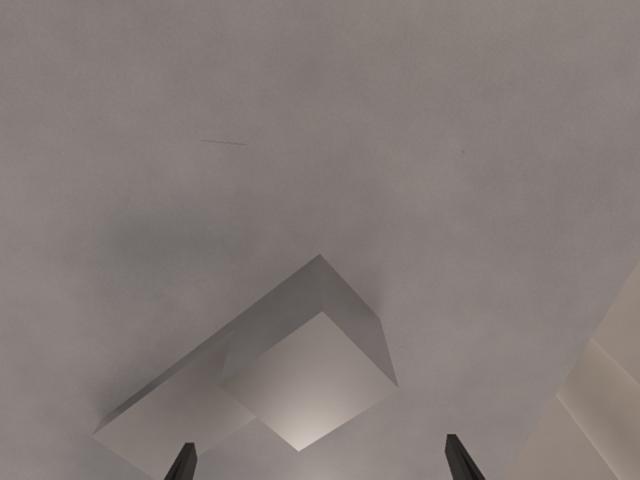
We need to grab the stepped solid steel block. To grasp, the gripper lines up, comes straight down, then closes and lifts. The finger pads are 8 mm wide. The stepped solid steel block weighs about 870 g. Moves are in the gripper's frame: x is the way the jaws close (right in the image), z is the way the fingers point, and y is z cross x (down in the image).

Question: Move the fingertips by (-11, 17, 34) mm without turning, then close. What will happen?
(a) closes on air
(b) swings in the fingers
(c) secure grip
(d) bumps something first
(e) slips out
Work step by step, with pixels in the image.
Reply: Open fingertips: (197, 408) and (388, 402)
Their height above the table: 23 mm
Way in: clear.
The fingers overlap it by 18 mm from their tips.
They meet a corner or a slope.
That's too steep for friction to hold.
Answer: e

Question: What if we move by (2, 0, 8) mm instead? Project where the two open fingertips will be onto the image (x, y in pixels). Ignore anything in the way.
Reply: (209, 428) and (444, 420)

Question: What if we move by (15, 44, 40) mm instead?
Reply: (266, 440) and (440, 435)

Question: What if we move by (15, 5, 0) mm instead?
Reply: (247, 461) and (492, 453)

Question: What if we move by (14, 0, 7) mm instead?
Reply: (244, 429) and (480, 422)

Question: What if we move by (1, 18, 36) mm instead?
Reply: (227, 405) and (416, 399)
